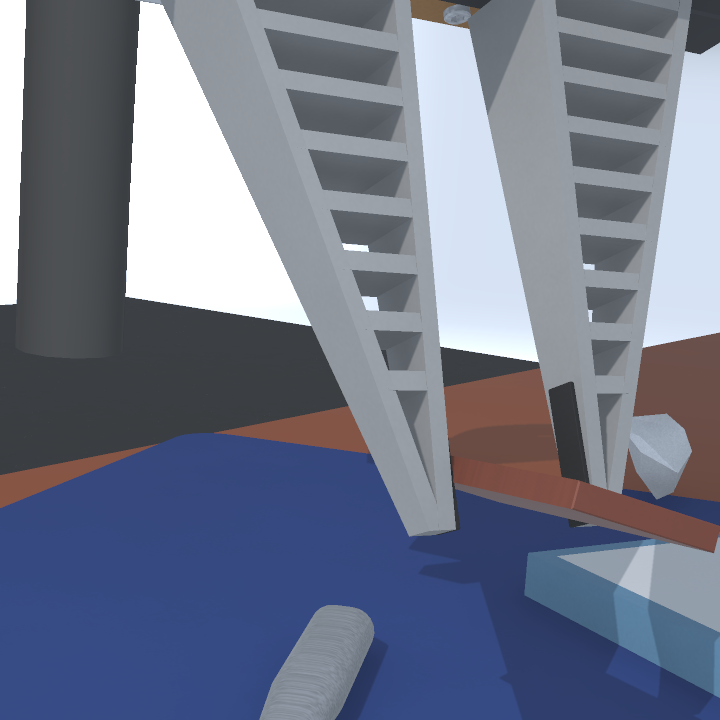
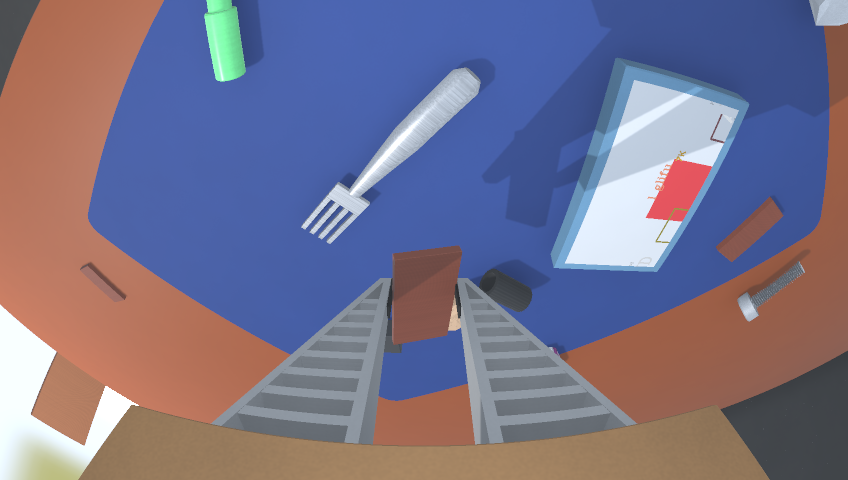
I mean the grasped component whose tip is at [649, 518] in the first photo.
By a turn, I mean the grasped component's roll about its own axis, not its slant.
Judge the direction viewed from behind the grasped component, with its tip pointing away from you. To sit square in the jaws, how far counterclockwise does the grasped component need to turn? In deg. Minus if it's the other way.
-15.2
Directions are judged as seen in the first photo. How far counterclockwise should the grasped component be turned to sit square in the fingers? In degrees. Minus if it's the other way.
15.2
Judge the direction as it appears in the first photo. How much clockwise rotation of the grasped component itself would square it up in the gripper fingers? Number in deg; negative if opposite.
-15.2
